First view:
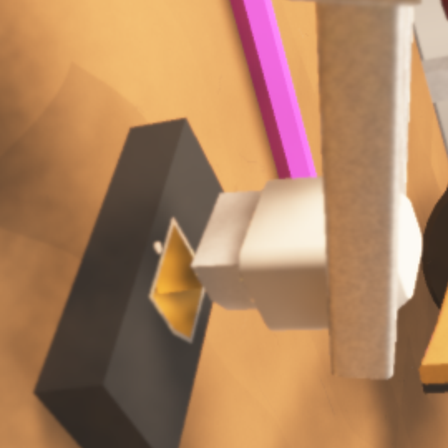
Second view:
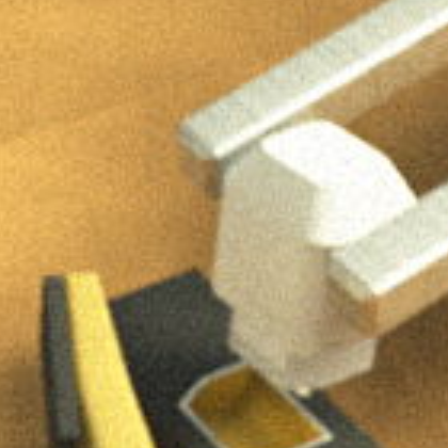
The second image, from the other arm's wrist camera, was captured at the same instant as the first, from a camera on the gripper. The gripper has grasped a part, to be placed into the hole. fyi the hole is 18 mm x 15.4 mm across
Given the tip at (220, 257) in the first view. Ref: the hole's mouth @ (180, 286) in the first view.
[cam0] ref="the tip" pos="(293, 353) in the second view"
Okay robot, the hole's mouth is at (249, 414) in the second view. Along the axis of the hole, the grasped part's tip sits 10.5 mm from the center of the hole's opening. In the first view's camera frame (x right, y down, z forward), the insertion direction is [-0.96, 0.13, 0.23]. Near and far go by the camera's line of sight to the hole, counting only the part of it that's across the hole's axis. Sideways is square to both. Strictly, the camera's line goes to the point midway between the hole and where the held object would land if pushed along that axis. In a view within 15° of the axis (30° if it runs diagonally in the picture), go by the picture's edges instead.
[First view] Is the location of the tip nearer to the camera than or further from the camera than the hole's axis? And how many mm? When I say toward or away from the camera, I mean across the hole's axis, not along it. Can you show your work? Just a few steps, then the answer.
The first view: tip at (220, 257), hole at (180, 286)
The second view: tip at (293, 353), hole at (249, 414)
Let g be the gap along the axis, d the offset away from the first view's camera, and s the offset downward in the first view
s ≈ -4.2 mm
In the first view it looks 7.7 mm out along the axis: 0.91 g + 0.42 d + 0.01 s = 7.7
In the second view it looks 10.7 mm out along the axis: 0.71 g - 0.7 d - 0.05 s = 10.7
Solving: g = 10.5 mm, d = -4.3 mm
=> 4.3 mm nearer

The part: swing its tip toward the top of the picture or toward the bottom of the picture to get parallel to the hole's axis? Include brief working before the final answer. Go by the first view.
Tip at (220, 257)
30 mm back along its center line: (380, 249)
If it were straight, that would be at (382, 234)
The difference has a component of 15.0 px toward the bottom of the picture
At about 5.87 px/mm, that's 15.0 / 5.87 = 2.6 mm
Its rear end leans asin(2.6 / 30) = 5° that way, so its tip points toward the top of the picture
=> down

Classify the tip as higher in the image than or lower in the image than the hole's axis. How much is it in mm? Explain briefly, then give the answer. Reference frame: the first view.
Tip at (220, 257), hole at (180, 286)
Gap along the axis ≈ 10.5 mm
Pushed straight in, it lands at (166, 265)
Its miss has a component of 22.9 px toward the top of the picture
Scale that way ≈ 5.46 px/mm
Offset = 22.9 / 5.46 = 4.2 mm
=> 4.2 mm higher

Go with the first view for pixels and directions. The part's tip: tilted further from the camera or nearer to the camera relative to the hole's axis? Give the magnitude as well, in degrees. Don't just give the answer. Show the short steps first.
If it were straight, the part would be seen about 67° from end-on
It's seen about 63° from end-on
Its rear end leans 67 - 63 = 4° nearer to the camera, so its tip points further from the camera
=> 4° further
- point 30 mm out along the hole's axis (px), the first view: (334, 265)
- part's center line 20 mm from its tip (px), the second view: (310, 244)
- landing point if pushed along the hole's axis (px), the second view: (279, 401)

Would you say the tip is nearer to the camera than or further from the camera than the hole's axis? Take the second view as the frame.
further

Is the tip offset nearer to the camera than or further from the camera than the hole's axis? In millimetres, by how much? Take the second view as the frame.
4.7 mm further
